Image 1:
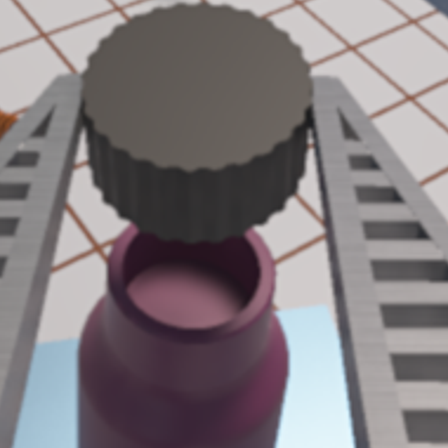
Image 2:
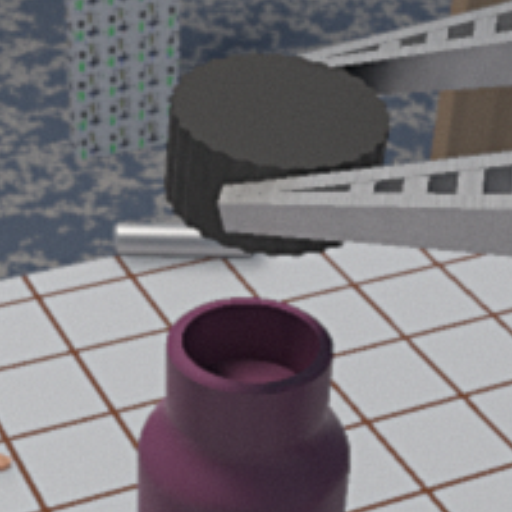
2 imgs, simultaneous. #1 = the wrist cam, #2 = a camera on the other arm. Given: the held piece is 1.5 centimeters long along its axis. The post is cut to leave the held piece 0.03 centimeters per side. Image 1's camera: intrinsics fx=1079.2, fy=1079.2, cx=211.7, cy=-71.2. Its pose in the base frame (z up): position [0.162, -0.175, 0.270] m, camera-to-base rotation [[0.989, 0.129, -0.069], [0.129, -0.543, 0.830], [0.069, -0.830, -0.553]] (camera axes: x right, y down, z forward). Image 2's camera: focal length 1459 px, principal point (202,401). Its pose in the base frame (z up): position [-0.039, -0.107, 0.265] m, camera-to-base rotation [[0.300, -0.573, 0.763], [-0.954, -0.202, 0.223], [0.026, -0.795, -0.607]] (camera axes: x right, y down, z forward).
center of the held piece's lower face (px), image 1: (197,151)
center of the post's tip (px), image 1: (191,267)
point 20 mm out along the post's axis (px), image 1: (199,181)
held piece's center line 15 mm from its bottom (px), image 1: (196,79)
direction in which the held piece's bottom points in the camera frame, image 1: [0.00, 0.79, 0.61]
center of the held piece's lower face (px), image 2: (269,194)
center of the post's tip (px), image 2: (250,341)
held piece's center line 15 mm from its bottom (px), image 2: (280,108)
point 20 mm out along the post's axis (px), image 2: (256,237)
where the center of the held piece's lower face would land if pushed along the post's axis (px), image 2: (260,345)
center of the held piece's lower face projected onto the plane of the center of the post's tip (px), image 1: (186,275)
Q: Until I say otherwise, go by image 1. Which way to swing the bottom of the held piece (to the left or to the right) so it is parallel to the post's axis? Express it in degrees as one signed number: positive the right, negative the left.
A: -4
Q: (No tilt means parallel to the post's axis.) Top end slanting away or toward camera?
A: toward
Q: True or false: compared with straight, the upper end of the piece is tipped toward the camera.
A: True
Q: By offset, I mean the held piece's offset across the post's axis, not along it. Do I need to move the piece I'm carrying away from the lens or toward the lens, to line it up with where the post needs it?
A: I need to move it away from the lens.
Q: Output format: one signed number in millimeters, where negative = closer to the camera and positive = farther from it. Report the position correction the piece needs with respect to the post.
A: 1.8
